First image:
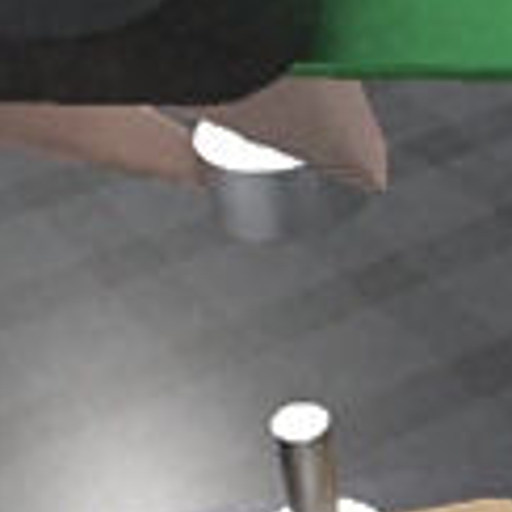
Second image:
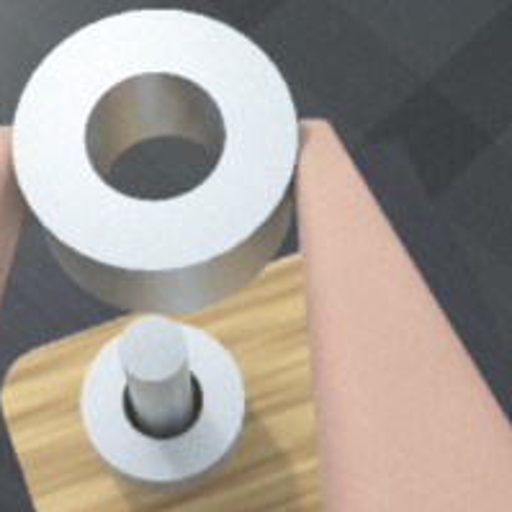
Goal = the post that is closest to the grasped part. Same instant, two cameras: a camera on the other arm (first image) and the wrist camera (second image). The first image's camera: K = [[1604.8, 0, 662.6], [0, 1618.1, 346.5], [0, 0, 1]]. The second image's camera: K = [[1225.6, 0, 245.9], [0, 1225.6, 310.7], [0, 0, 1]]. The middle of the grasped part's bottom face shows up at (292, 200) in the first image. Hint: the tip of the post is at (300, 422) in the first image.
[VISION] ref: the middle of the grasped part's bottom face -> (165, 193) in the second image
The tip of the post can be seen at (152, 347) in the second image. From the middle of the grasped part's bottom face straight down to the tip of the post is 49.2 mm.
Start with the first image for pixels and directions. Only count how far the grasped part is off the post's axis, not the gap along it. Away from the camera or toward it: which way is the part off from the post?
away
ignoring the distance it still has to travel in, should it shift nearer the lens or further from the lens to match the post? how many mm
nearer the lens, 2.5 mm
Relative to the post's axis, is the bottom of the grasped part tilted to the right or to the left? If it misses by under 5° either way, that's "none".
none
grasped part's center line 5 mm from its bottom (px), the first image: (287, 176)
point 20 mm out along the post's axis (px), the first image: (286, 341)
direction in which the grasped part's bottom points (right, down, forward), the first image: [0.02, 0.80, 0.60]
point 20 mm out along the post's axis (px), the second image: (145, 307)
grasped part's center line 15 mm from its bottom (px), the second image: (155, 135)
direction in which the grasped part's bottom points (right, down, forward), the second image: [0.01, 0.30, 0.95]
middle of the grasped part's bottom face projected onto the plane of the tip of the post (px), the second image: (179, 321)
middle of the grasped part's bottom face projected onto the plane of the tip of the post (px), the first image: (324, 410)
